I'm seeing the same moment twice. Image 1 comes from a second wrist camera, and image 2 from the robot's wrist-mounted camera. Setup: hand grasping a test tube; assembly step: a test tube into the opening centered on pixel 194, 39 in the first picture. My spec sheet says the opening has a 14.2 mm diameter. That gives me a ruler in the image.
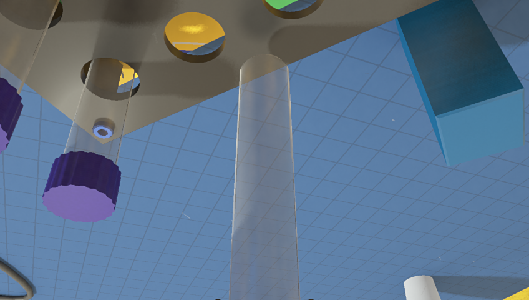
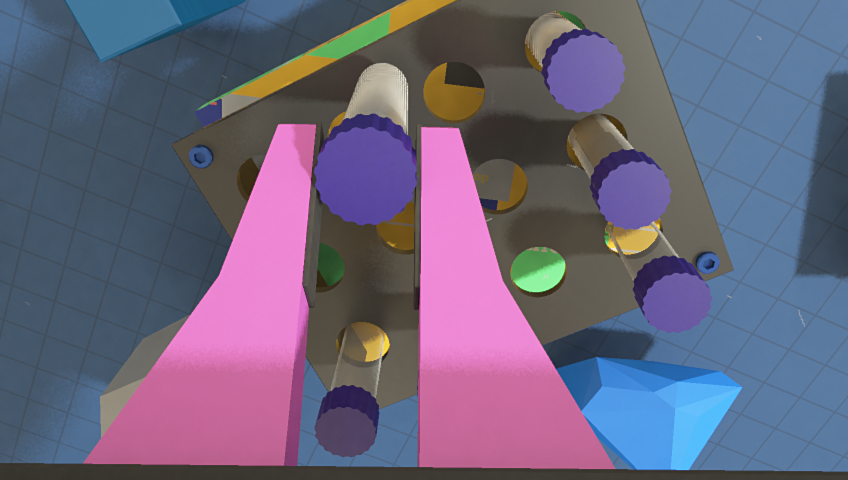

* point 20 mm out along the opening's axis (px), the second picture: [455, 113]
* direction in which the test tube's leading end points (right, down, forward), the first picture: [0.00, -0.79, 0.62]
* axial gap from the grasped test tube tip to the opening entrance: 9 mm
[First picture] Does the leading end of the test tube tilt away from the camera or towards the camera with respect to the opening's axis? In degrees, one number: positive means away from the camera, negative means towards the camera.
-1
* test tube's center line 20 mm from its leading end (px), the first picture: [264, 140]
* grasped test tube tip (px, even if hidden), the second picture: [382, 87]
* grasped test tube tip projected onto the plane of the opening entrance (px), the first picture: [262, 45]
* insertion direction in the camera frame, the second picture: [0.03, -0.39, 0.92]
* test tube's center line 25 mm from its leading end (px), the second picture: [378, 112]
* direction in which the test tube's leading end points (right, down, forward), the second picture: [-0.02, -0.38, 0.93]
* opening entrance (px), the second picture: [454, 93]
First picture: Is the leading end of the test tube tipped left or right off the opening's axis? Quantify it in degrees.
2 degrees right
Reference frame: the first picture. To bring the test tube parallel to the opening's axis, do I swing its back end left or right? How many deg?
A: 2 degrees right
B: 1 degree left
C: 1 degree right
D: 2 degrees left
A
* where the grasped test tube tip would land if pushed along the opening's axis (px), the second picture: [385, 80]
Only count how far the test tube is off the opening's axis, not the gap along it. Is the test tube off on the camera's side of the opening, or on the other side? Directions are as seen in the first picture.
the other side
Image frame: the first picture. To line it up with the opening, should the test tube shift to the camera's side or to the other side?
the camera's side
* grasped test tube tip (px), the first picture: [264, 71]
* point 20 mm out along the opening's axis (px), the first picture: [189, 99]
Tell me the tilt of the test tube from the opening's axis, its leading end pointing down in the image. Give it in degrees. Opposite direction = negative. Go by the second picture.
1
